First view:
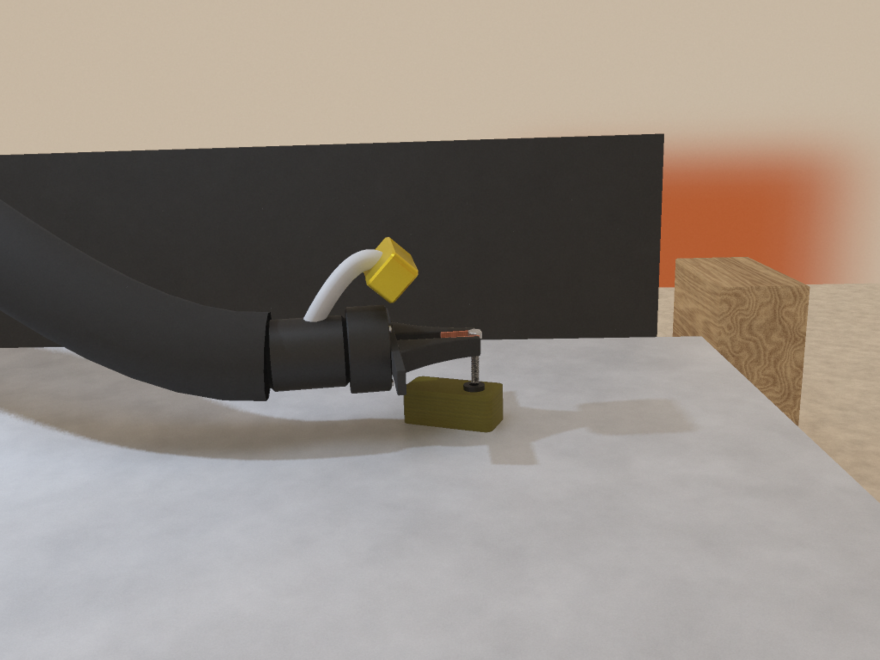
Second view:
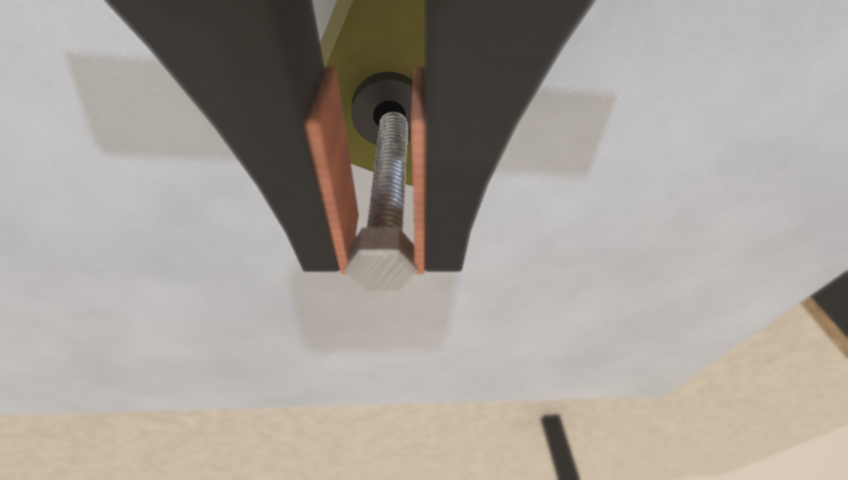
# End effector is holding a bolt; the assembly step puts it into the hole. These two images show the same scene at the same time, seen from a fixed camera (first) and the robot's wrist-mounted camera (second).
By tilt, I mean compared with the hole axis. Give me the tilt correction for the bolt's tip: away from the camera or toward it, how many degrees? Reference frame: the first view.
Toward the camera, 6.1°
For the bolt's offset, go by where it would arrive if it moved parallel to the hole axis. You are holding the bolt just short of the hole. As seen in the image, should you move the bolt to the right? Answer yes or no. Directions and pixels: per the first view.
No
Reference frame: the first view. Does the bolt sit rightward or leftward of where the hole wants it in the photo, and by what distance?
Rightward, 1 mm
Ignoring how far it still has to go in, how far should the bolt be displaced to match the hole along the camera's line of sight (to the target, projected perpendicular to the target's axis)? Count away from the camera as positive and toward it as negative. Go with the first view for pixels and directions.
-1 mm
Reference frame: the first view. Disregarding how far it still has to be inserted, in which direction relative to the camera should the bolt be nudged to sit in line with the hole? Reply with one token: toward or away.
toward
